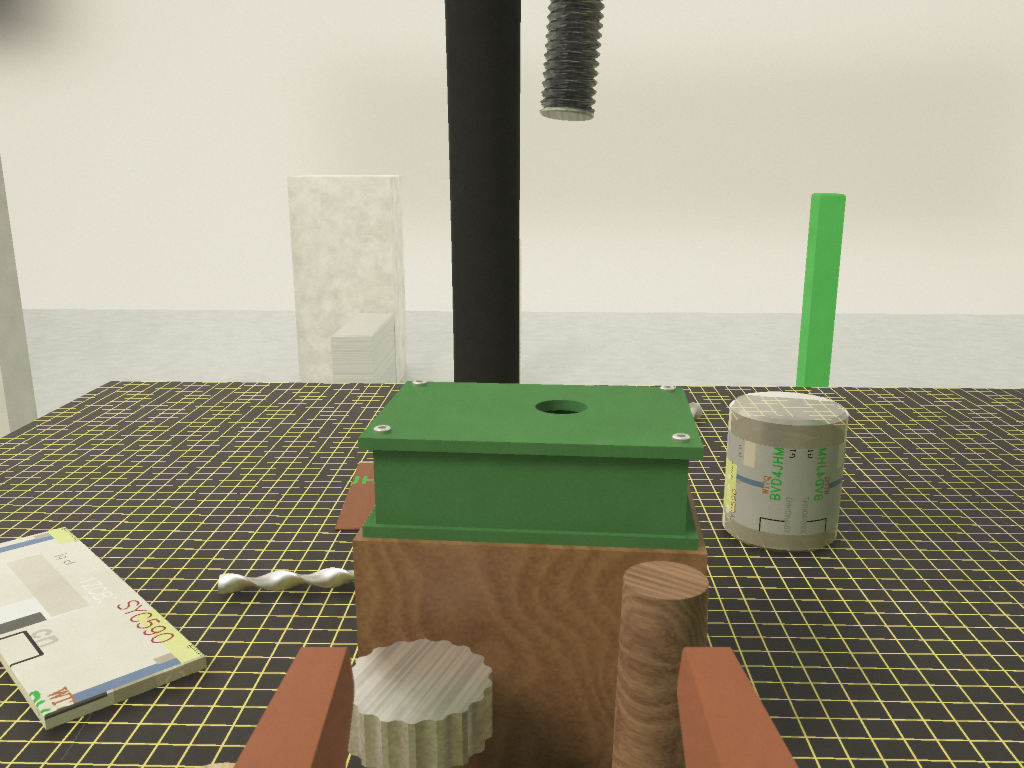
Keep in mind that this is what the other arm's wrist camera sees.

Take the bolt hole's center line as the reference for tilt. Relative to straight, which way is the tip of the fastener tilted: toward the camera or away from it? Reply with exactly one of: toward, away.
toward

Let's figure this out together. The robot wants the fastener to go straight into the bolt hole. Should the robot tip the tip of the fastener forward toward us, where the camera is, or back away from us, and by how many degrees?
Back away from us, 7 degrees.

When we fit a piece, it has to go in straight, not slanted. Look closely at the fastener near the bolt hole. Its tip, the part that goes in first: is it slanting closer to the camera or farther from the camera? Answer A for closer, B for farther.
A

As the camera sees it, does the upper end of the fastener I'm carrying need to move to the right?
No

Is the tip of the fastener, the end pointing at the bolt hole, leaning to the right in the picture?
No

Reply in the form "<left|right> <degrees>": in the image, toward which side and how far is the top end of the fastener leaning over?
right 4
